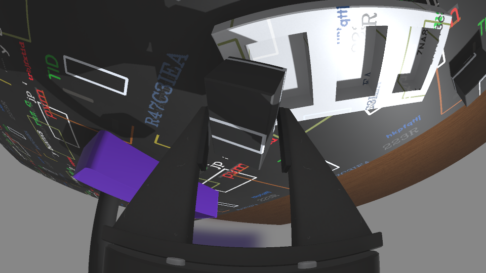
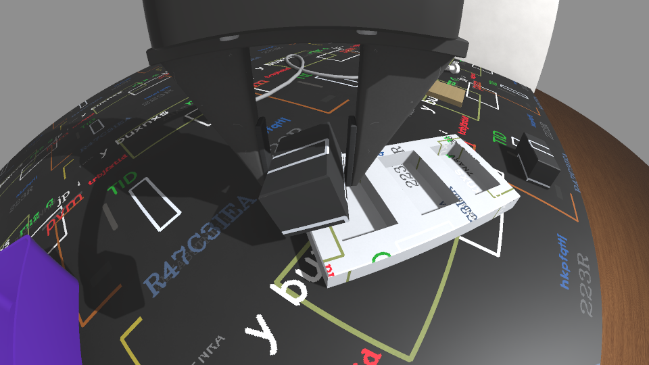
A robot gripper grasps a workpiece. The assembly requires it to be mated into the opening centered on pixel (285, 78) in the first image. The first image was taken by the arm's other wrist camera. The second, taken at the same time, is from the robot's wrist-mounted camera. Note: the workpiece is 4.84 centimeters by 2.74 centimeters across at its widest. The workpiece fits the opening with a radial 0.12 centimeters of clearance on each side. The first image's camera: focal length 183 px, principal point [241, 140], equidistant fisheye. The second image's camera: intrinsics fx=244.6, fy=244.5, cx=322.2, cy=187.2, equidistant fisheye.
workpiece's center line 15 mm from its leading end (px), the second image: [306, 168]
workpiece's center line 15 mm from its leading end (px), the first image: [243, 120]
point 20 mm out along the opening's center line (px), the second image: [354, 166]
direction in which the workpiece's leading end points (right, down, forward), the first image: [0.39, -0.70, 0.60]
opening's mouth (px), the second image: [350, 195]
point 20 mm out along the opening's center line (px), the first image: [291, 105]
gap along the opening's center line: 1.0 cm
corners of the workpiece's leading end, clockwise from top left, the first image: [231, 57], [285, 68], [271, 139], [232, 126]
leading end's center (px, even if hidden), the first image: [254, 102]
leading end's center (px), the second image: [318, 193]

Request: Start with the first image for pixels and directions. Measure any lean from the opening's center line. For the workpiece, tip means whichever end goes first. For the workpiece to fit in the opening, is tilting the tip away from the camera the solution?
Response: No

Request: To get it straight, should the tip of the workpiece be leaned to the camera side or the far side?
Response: Lean it 12° to the camera side.
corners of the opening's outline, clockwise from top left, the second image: [309, 171], [356, 161], [398, 223], [342, 241]
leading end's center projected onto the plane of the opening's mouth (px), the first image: [253, 89]

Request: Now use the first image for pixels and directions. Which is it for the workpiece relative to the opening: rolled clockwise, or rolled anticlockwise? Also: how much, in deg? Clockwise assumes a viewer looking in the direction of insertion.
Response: clockwise, 19°

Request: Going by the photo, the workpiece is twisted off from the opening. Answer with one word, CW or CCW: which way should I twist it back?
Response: CCW

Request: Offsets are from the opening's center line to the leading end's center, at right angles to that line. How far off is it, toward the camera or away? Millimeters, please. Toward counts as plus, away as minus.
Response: -5 mm

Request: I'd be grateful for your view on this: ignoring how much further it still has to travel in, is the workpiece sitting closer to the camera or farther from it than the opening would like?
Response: farther
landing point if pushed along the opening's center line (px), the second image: [318, 207]

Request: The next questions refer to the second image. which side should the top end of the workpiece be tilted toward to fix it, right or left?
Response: right

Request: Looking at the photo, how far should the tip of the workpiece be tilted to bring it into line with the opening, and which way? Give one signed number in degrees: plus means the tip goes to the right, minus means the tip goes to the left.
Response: -22°

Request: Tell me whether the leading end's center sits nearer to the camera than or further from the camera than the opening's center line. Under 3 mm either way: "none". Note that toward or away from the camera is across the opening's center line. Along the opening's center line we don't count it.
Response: nearer

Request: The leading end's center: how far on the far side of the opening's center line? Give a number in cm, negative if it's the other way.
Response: -1.0

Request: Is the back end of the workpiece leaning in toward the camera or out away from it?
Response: away

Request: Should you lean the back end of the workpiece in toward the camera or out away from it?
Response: toward
